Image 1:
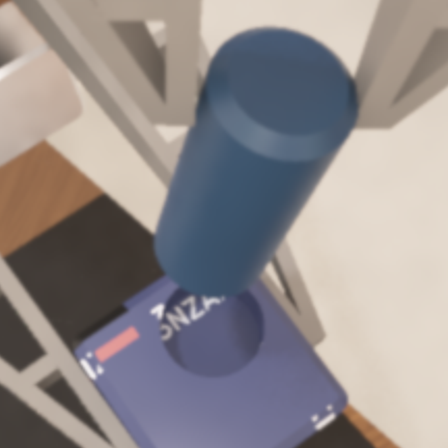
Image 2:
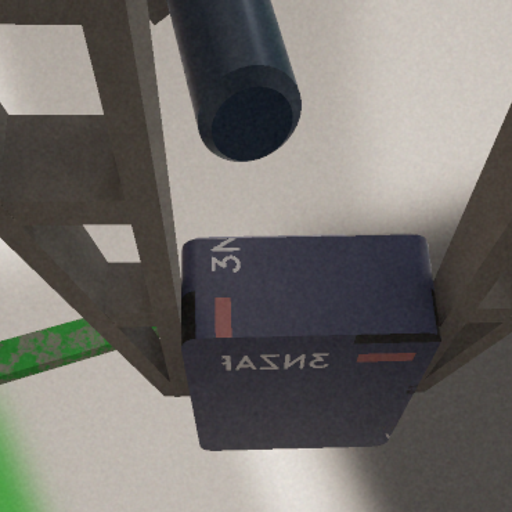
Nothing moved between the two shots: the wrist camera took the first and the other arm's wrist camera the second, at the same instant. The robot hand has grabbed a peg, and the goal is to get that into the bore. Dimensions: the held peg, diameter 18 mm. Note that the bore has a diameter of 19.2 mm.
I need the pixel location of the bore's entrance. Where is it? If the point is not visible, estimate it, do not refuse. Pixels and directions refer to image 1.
(212, 325)

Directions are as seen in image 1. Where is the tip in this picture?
(209, 249)

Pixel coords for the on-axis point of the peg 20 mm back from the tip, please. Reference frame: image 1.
(237, 189)

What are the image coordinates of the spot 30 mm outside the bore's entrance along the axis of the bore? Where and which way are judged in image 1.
(223, 279)

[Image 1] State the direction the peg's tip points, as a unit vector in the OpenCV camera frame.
[-0.21, 0.38, 0.90]

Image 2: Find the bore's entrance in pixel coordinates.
(268, 284)

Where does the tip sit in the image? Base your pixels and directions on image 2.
(252, 126)

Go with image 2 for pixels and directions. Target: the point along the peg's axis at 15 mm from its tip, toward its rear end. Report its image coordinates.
(234, 61)

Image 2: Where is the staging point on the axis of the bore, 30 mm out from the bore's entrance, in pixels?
(261, 142)

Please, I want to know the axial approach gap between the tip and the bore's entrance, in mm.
27.2

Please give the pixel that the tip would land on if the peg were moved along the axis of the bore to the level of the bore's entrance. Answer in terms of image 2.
(258, 260)

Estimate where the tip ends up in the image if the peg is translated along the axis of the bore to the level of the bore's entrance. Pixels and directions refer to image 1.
(201, 295)

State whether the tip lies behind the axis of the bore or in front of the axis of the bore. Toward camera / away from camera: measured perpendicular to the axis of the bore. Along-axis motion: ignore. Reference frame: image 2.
in front

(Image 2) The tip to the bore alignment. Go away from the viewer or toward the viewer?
away

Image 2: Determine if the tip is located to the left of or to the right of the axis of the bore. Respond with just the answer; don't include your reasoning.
left

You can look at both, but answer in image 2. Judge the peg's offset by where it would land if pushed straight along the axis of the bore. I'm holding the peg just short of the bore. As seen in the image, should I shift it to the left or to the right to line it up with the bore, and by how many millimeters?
To the right, 1.5 mm

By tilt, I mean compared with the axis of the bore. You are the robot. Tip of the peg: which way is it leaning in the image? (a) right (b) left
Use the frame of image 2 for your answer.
a

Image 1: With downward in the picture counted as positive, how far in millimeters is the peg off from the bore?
-5.7 mm

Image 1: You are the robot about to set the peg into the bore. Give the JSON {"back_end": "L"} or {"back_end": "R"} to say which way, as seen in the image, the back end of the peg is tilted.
{"back_end": "R"}

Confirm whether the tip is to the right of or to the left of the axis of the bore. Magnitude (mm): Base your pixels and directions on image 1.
2.0 mm left

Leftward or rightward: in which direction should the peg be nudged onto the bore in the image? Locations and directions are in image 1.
Rightward
